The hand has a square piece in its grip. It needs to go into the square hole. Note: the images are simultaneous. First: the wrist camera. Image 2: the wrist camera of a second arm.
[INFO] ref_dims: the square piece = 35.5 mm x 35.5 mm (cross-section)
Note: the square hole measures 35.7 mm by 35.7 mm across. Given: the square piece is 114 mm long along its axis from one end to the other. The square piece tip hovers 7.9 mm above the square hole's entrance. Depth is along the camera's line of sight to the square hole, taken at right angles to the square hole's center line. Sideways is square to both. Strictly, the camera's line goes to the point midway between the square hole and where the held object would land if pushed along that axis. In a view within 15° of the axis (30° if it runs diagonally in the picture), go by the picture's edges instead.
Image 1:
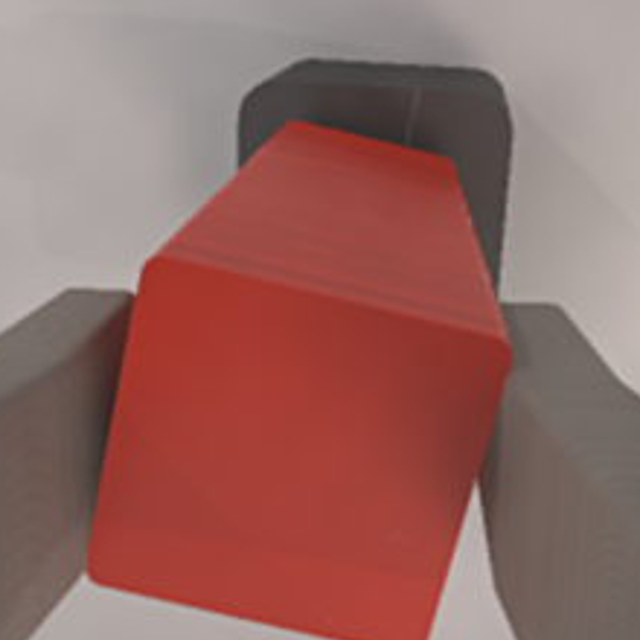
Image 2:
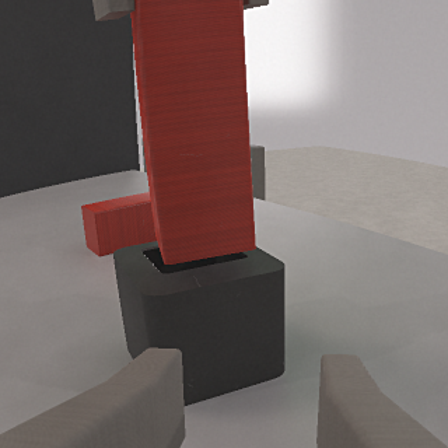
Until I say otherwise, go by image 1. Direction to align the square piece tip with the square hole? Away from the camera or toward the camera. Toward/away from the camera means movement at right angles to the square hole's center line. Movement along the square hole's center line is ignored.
Away

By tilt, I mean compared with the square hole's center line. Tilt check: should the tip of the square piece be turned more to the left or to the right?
right

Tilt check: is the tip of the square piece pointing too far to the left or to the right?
left

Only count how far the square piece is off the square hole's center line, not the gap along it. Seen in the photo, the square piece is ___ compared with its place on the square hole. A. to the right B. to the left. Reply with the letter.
B

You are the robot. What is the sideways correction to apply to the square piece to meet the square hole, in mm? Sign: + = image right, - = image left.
+4.9 mm

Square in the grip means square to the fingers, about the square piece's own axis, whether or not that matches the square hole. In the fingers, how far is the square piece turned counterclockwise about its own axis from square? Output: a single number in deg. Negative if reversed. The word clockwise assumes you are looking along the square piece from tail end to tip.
-12

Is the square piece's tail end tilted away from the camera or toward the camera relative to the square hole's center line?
Toward

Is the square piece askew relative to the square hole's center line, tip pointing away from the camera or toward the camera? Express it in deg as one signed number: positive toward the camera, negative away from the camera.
-4

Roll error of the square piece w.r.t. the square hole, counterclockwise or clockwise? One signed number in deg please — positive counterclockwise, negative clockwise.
-11

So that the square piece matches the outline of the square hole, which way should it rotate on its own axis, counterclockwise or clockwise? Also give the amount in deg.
Counterclockwise, 11°
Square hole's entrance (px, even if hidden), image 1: (359, 261)
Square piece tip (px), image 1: (351, 221)
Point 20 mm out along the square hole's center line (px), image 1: (348, 290)
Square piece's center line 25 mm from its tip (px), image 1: (344, 250)
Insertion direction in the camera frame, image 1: [0.10, -0.30, 0.95]
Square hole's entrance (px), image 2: (191, 252)
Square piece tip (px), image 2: (202, 241)
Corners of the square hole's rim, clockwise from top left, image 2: (141, 249), (214, 235), (247, 257), (164, 273)
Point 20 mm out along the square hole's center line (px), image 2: (188, 207)
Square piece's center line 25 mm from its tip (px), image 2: (196, 181)
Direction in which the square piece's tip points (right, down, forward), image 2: [0.03, 0.84, 0.54]
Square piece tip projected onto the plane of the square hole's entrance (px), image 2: (203, 259)
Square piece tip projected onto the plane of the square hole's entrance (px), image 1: (355, 212)
